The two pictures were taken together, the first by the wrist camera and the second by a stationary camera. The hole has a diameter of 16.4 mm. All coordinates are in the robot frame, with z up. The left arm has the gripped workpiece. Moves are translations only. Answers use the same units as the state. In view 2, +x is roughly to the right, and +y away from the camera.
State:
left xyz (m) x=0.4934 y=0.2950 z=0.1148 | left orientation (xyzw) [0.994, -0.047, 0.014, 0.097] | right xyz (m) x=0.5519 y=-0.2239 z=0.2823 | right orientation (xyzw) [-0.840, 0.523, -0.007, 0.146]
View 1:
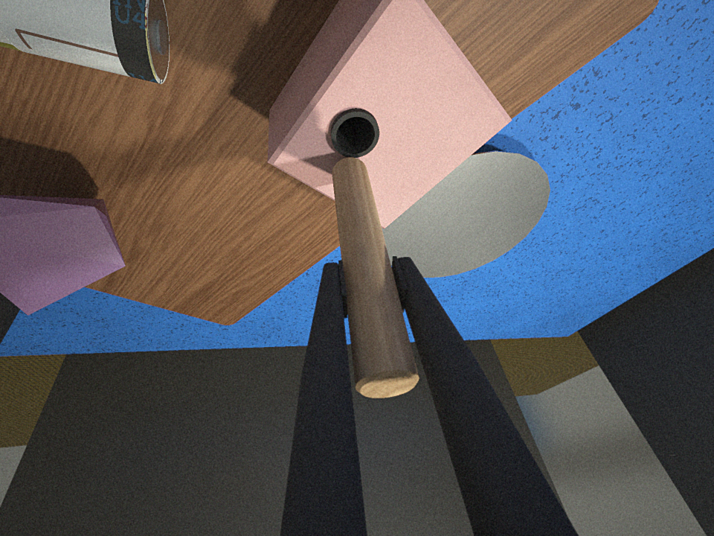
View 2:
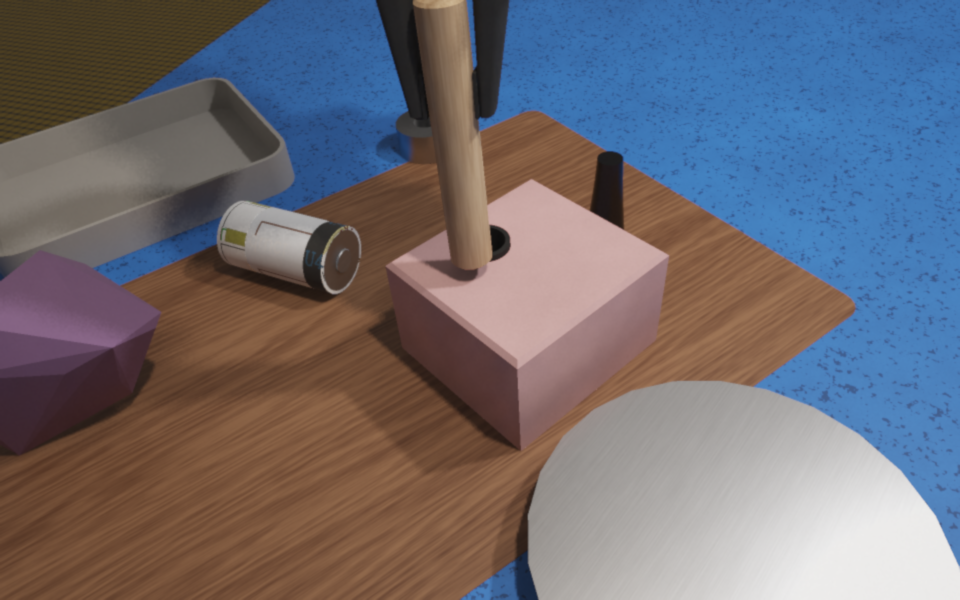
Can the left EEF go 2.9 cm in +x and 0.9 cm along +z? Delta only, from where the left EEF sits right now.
x=0.0290 y=0.0000 z=0.0090
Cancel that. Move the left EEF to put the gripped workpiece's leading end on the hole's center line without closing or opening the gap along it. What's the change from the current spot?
x=0.0043 y=0.0148 z=0.0000
